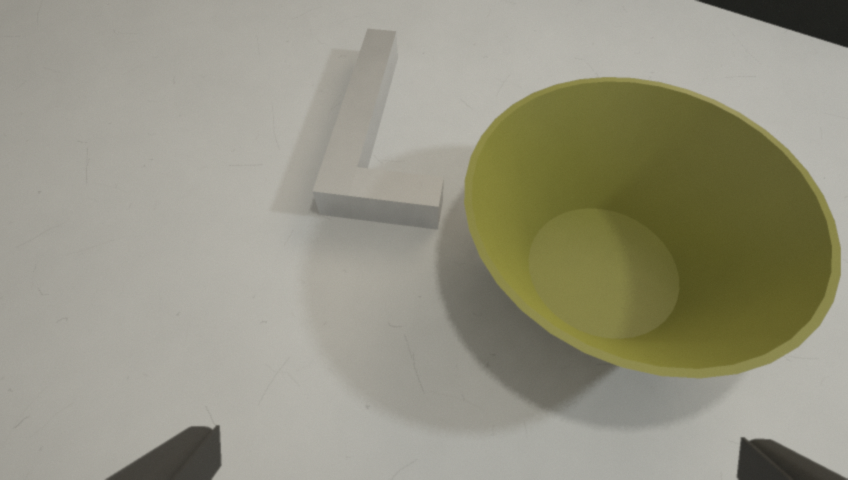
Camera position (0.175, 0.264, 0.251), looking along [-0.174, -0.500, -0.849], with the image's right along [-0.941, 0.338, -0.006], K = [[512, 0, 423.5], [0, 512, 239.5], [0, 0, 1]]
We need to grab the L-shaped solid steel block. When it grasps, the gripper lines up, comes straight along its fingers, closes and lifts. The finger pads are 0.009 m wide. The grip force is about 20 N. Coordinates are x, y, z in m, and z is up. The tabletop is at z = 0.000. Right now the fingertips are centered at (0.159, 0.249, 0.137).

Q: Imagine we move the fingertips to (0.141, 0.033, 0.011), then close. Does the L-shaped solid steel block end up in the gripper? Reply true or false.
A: true

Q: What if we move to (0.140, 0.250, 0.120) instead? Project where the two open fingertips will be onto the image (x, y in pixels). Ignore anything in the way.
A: (323, 436) and (771, 446)
